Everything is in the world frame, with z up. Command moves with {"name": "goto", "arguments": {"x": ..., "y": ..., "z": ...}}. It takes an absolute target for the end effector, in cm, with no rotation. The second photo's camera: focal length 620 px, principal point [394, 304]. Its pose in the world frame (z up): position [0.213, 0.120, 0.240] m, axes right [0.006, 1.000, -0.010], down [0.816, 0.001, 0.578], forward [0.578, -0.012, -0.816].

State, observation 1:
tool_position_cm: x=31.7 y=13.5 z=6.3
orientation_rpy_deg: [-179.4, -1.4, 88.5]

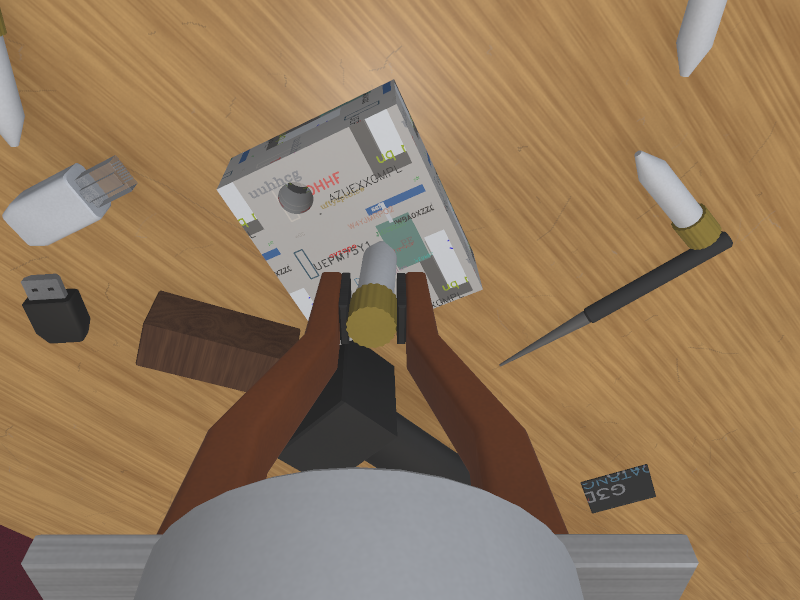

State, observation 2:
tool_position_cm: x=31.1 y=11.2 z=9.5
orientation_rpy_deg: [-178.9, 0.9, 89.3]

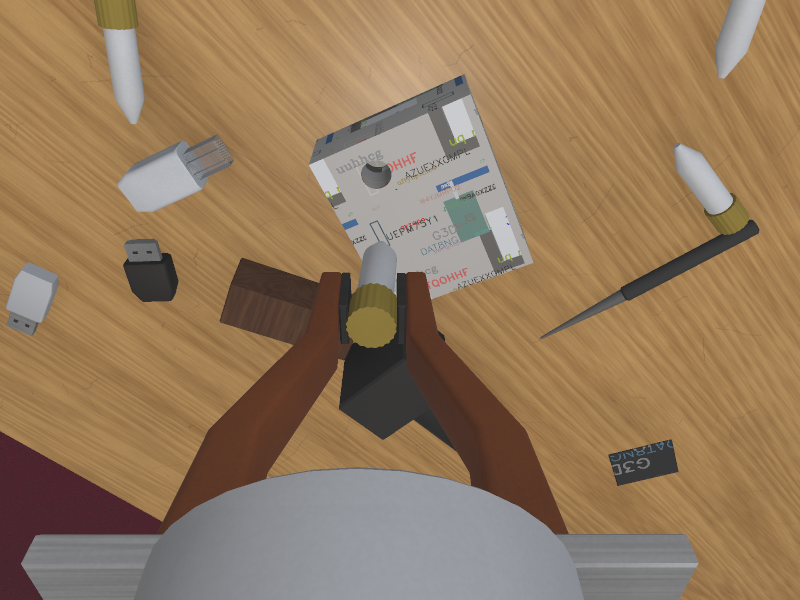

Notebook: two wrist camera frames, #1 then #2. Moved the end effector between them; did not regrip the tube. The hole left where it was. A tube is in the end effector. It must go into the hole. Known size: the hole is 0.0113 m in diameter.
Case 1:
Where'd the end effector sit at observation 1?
x=31.7 y=13.5 z=6.3
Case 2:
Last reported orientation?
[-178.9, 0.9, 89.3]
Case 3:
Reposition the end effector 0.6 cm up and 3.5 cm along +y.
{"name": "goto", "arguments": {"x": 31.1, "y": 14.7, "z": 10.1}}
